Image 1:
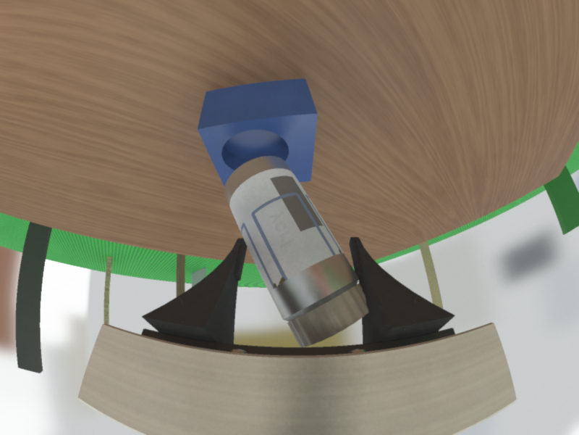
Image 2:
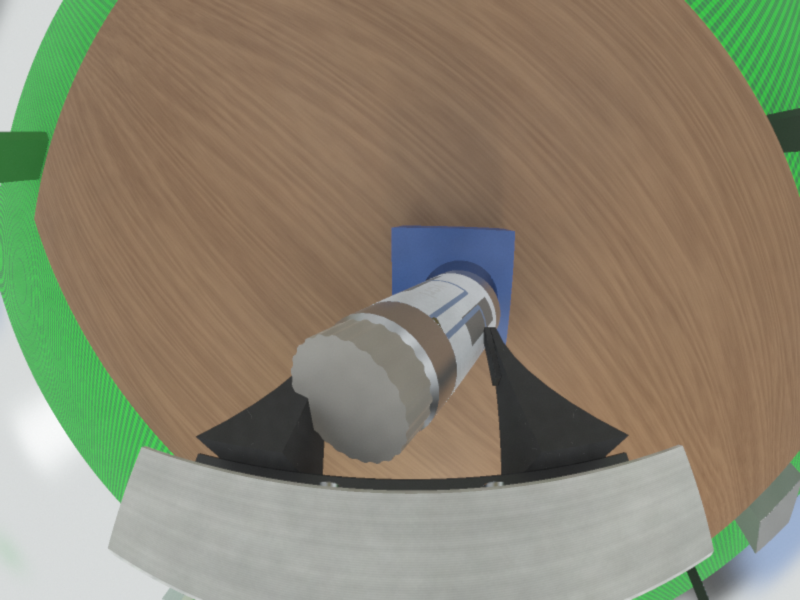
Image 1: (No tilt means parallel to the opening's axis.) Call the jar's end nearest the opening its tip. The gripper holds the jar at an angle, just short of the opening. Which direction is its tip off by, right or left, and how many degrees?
Left, 20 degrees
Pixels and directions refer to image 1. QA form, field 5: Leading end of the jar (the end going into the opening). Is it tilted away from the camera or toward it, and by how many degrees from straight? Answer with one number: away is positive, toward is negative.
3°
